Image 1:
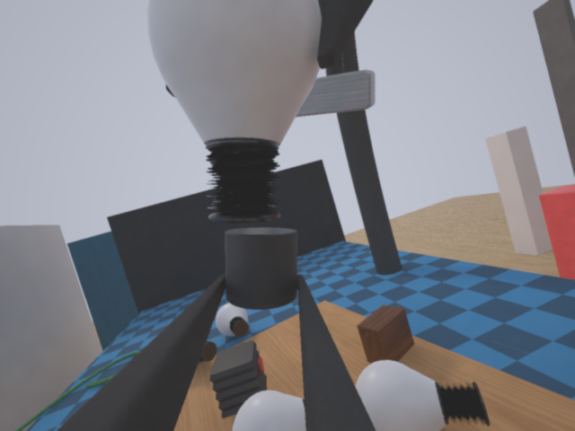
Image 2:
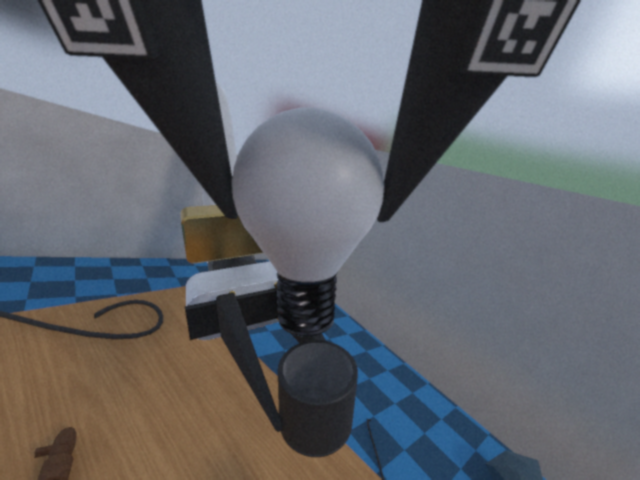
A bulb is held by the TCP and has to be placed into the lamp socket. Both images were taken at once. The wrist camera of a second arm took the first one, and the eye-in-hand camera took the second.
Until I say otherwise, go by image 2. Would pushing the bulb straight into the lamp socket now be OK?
Not yet. Swing the bulb's tail end 2 degrees to the near side, pivoting on its leading end. Shift the bulb 5.5 mm right and 20.9 mm to the near side. Then slide it straight in.
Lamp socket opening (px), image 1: (261, 230)
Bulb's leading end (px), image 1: (245, 219)
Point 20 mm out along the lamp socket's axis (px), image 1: (261, 184)
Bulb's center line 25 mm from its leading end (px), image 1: (243, 147)
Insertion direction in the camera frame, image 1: [0.00, 1.00, 0.05]
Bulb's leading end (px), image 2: (306, 319)
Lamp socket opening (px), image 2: (317, 367)
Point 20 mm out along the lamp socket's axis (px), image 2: (319, 325)
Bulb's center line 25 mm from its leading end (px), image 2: (307, 269)
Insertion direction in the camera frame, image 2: [-0.04, 0.93, 0.37]
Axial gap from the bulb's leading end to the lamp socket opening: 6.4 mm
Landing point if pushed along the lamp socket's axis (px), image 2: (306, 330)
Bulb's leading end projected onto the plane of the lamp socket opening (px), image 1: (245, 236)
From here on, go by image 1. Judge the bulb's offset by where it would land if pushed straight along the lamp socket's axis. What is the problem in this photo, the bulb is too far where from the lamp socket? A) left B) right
A
